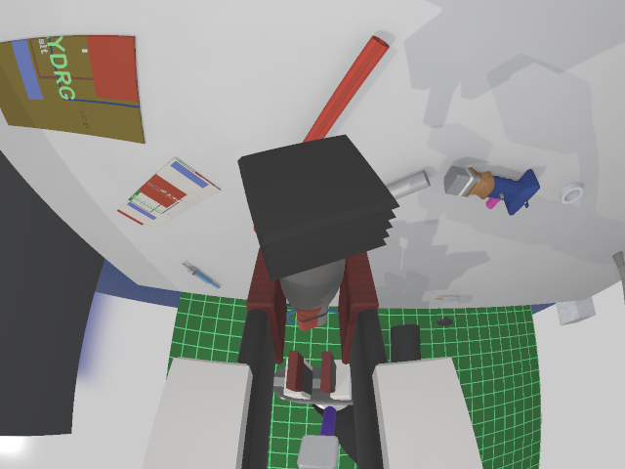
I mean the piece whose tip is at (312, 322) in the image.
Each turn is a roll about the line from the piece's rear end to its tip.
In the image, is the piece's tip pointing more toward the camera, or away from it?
Away

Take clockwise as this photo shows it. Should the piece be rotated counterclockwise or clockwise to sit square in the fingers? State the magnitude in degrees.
20° clockwise

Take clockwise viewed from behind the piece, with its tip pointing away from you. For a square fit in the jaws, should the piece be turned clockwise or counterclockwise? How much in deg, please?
20° clockwise

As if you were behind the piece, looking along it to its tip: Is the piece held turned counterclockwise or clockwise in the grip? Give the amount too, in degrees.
20° counterclockwise

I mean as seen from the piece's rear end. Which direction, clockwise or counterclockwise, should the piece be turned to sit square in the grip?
Clockwise
